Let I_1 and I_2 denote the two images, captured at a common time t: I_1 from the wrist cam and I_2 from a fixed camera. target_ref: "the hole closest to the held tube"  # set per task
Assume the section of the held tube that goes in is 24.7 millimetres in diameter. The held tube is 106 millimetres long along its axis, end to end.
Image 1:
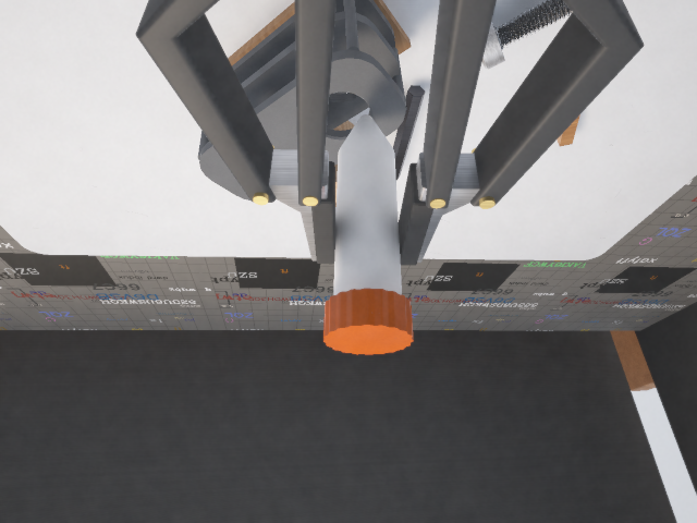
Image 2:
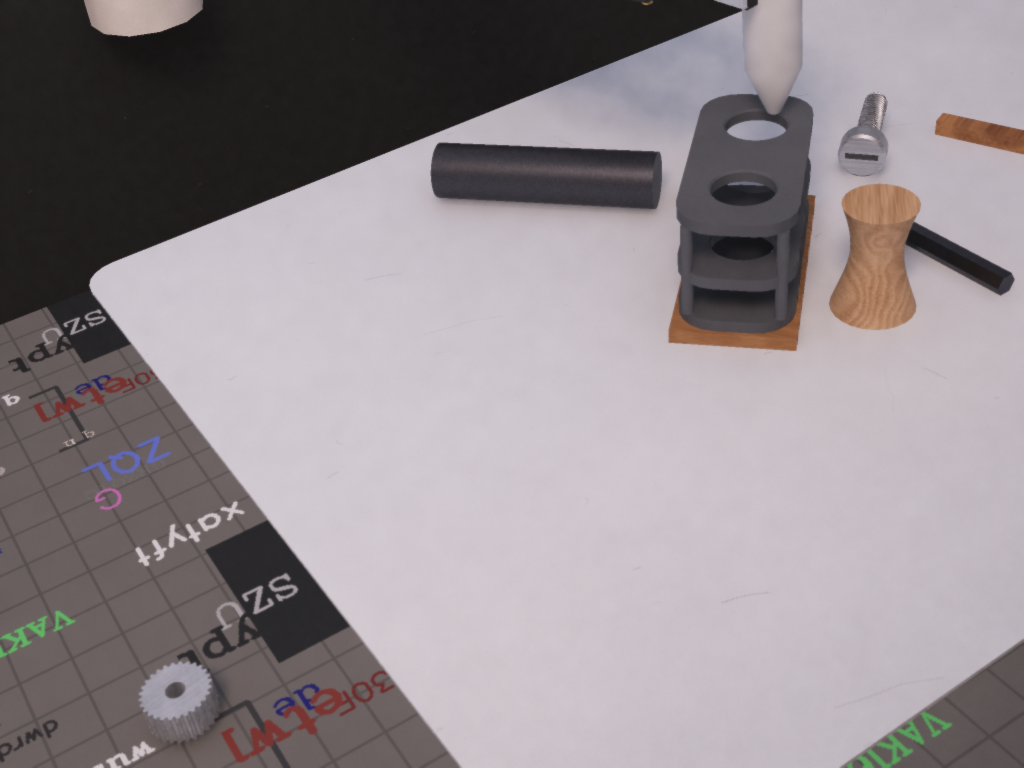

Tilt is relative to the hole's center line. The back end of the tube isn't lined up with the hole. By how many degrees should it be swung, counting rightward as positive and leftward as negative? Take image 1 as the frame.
+3°
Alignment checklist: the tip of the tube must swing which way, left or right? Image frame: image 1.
left
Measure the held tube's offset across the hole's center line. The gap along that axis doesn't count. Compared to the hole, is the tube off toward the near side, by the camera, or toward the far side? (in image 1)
Toward the far side, 0.9 mm.
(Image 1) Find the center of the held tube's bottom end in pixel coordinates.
[365, 119]
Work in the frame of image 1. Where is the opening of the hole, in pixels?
[341, 117]
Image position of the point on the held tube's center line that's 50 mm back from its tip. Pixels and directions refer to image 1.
[366, 208]
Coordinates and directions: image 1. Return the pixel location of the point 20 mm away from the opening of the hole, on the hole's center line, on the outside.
[343, 149]
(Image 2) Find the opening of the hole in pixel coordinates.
[756, 124]
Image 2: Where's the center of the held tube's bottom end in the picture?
[774, 110]
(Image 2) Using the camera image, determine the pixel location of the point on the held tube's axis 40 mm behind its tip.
[772, 26]
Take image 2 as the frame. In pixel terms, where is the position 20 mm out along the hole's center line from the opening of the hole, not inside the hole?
[757, 82]
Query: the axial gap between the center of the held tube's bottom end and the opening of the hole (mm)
2.0 mm
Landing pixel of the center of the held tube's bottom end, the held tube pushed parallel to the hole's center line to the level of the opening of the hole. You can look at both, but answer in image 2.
[774, 114]
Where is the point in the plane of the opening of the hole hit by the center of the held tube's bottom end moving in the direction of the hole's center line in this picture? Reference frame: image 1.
[365, 116]
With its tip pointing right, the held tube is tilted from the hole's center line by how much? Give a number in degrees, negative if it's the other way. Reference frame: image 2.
2
